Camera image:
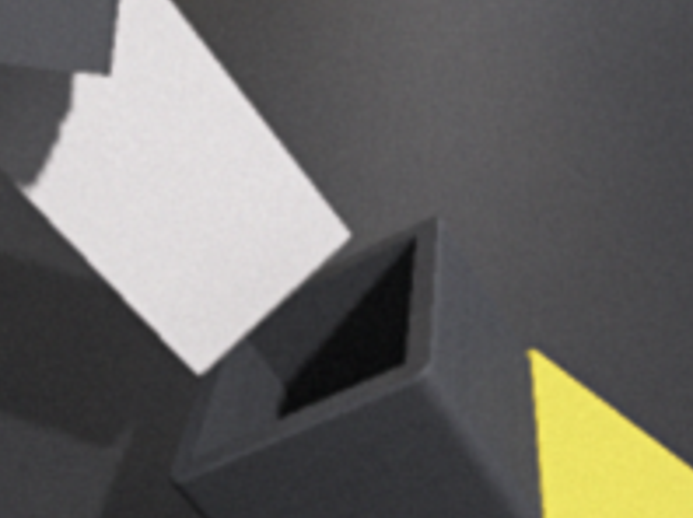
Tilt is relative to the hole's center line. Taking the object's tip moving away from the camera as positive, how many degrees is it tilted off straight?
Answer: 7°

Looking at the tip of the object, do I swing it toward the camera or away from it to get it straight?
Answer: Toward

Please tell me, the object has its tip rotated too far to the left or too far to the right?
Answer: Too far to the right.

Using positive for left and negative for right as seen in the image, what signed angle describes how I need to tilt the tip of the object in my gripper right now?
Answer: 4°

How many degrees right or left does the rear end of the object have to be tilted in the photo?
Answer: 4° right.

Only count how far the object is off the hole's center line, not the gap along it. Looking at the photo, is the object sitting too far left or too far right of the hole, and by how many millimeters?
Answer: Too far left, 2 mm

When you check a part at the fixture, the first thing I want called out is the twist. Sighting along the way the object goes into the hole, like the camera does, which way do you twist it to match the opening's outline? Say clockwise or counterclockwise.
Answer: clockwise

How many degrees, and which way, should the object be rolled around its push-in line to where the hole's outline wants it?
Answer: 32° clockwise.

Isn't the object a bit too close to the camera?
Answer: No

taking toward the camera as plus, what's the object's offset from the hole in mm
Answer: -13 mm
